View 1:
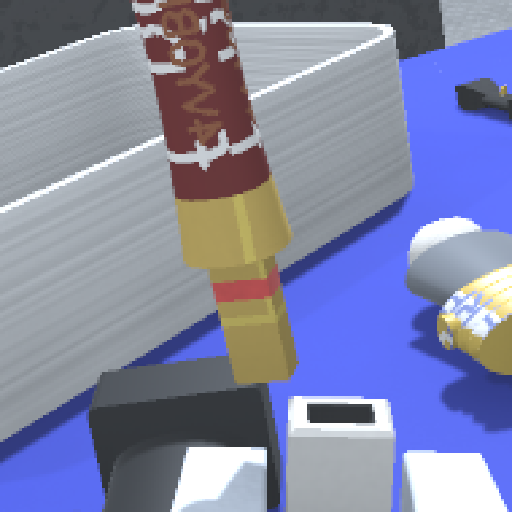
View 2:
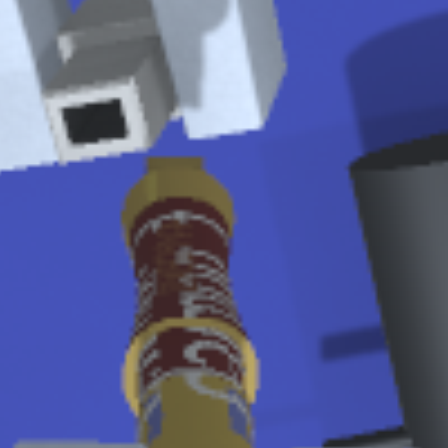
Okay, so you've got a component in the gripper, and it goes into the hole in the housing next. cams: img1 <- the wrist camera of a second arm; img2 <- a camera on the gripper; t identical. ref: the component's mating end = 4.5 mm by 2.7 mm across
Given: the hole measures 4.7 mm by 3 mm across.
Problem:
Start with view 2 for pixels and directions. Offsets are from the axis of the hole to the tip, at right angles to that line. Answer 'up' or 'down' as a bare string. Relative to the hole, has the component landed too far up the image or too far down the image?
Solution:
down

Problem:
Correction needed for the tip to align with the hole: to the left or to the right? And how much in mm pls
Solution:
left, 6.5 mm

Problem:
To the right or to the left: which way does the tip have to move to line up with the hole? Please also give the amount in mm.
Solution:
left, 6.5 mm

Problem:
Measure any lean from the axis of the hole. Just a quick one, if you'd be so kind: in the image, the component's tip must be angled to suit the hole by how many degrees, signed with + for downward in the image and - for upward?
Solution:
-3°

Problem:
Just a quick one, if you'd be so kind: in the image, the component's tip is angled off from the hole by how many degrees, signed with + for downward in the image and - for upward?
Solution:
+3°

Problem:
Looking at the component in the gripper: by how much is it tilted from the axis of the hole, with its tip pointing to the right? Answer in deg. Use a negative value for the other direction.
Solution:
-13

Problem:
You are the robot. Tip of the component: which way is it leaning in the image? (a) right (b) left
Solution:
b

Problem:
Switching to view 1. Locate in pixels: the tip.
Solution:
(267, 374)

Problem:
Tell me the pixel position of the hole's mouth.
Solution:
(340, 413)

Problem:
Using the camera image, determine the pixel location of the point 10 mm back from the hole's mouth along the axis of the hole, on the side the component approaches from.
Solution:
(346, 289)

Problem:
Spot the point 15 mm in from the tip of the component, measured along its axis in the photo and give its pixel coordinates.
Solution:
(225, 196)

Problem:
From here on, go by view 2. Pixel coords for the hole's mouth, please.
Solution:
(94, 122)

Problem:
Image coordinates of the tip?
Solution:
(174, 172)

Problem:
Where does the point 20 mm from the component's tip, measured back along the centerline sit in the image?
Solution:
(181, 262)

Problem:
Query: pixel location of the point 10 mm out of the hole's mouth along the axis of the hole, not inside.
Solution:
(63, 167)

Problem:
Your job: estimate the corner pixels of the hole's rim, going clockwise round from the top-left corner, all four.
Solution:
(62, 109), (118, 100), (127, 135), (71, 144)

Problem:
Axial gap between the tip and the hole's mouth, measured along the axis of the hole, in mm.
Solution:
0.7 mm

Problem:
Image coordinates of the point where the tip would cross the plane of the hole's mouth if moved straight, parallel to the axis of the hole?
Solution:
(175, 169)

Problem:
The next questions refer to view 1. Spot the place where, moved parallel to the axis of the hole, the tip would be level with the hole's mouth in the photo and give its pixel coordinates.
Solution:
(267, 382)
